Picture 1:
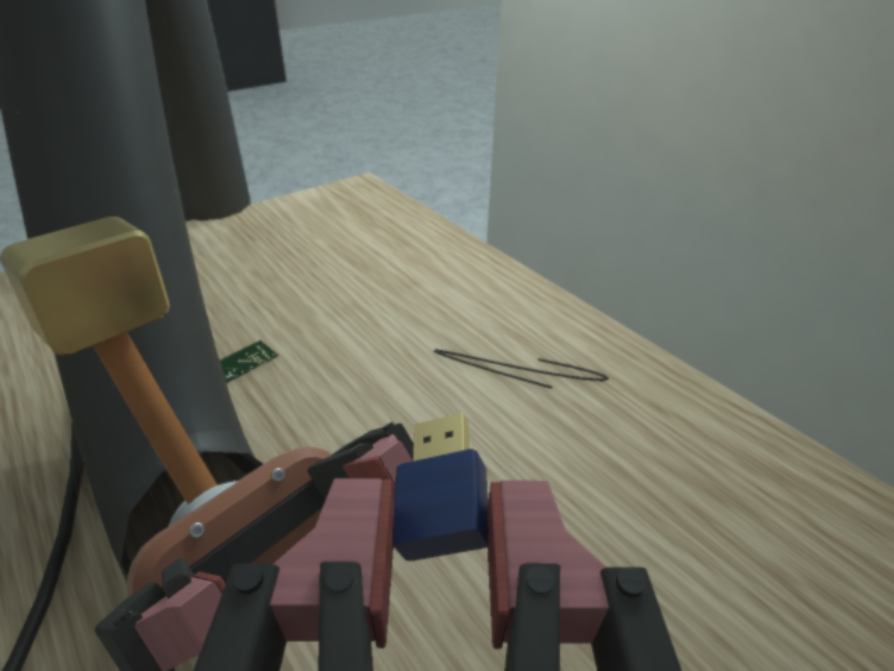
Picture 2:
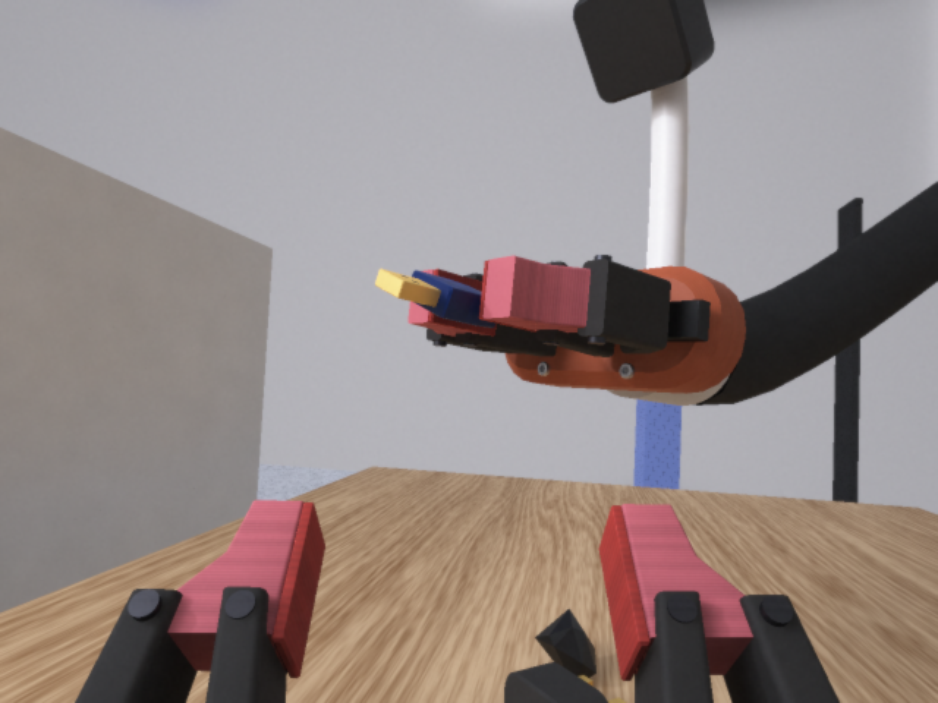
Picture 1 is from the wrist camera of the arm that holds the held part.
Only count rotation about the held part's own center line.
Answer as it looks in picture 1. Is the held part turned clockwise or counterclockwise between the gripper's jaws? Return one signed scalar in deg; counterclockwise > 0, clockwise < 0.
+21
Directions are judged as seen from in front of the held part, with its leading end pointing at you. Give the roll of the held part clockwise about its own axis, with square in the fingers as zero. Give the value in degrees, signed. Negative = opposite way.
+21
